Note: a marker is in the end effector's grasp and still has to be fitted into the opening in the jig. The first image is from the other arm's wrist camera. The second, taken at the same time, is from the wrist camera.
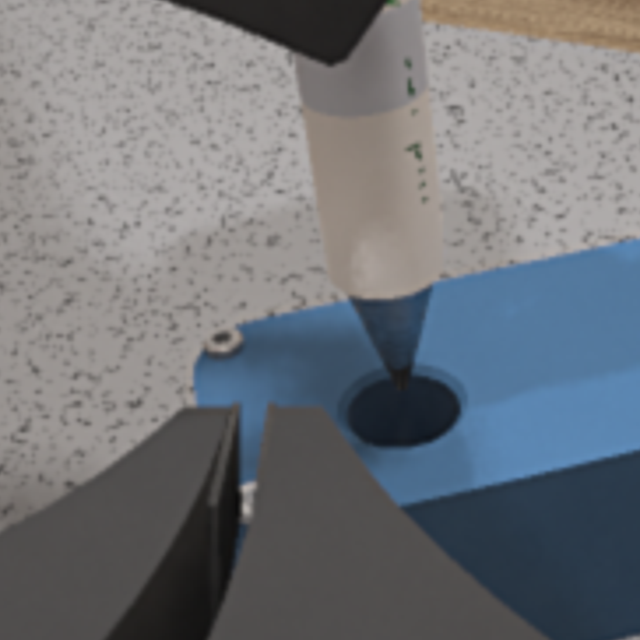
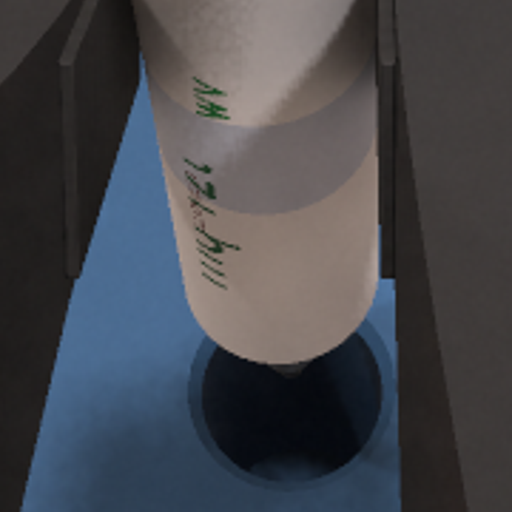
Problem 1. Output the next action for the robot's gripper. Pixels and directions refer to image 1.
It's lined up and straight, so guide it straight in.
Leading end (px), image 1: (402, 387)
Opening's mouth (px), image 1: (402, 404)
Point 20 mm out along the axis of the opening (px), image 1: (387, 286)
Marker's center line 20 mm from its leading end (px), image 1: (387, 265)
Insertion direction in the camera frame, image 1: [0.13, 0.81, 0.57]
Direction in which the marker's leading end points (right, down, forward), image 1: [0.13, 0.81, 0.56]
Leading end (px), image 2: (290, 369)
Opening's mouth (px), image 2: (291, 386)
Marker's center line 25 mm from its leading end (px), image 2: (278, 243)
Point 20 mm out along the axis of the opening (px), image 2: (285, 291)
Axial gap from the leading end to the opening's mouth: 0.31 cm
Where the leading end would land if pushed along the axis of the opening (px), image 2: (291, 383)
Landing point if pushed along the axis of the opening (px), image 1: (404, 404)
